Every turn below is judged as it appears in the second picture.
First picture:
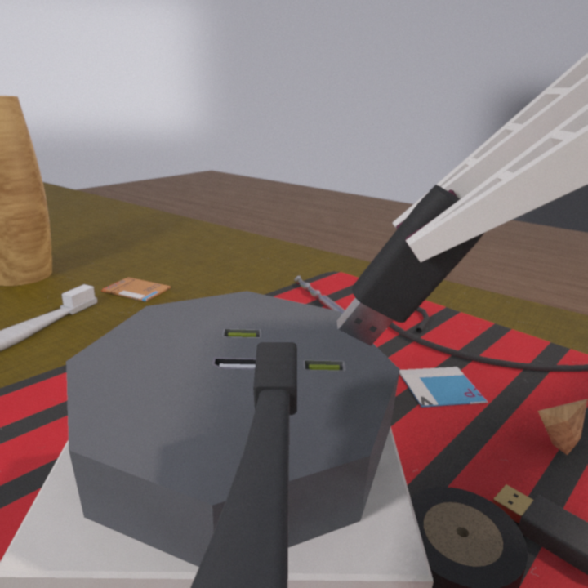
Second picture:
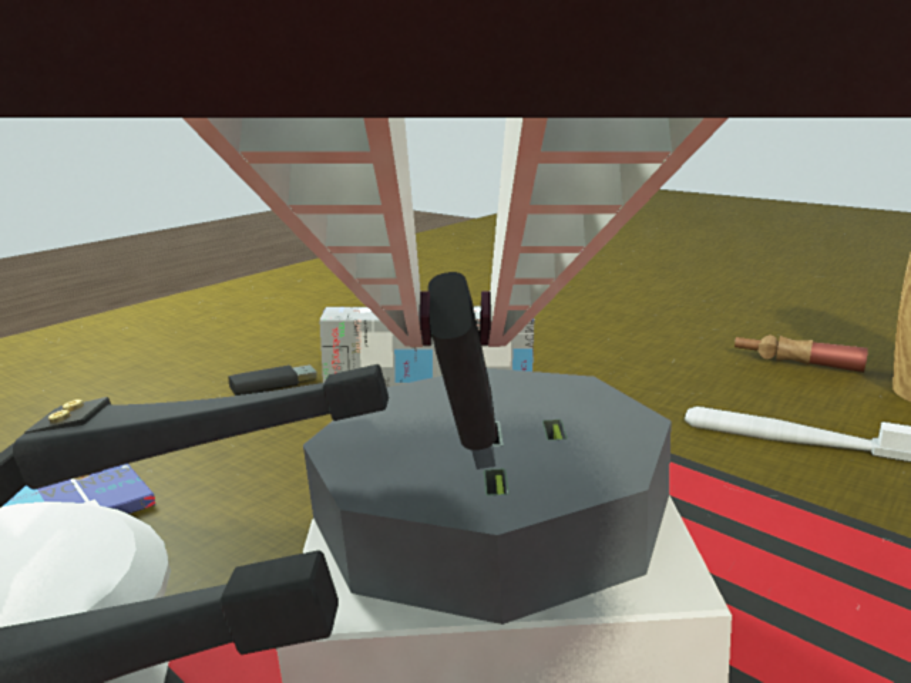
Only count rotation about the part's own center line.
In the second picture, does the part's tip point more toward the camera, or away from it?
away
